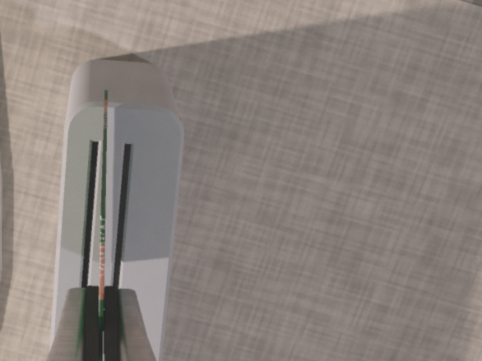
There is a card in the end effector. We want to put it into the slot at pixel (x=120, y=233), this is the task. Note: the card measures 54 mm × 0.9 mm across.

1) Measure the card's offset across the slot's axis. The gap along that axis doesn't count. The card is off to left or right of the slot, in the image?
Left
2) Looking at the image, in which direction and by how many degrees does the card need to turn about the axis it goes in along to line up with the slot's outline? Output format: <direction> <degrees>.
clockwise 3.3
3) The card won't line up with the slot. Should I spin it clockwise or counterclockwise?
Spin it 3.3° clockwise.
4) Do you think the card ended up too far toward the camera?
Yes
